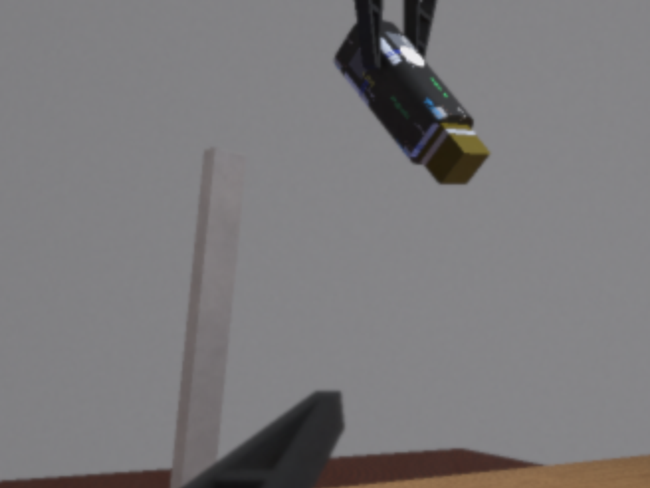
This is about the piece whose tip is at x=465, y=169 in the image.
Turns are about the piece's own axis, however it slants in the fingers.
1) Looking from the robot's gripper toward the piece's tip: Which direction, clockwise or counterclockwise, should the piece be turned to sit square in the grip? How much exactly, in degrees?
Counterclockwise, 17°

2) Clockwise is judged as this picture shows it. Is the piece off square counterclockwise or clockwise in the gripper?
Counterclockwise
